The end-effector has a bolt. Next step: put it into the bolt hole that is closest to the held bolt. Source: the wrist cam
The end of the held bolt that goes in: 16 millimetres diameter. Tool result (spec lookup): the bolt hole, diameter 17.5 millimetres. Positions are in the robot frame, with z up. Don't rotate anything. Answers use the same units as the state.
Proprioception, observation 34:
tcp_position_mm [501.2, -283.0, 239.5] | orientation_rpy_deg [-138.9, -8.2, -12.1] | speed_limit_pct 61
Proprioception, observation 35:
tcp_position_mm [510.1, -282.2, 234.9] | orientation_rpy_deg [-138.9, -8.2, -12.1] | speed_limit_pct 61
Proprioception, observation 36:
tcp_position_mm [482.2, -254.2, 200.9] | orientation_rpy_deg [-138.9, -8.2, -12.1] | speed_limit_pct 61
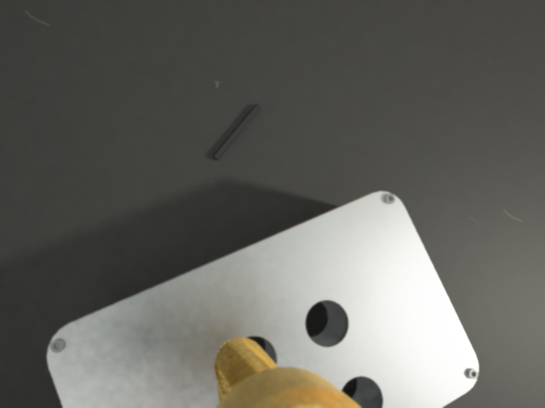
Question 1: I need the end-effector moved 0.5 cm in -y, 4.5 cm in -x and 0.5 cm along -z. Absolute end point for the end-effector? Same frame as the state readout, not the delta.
[437.2, -259.2, 195.9]
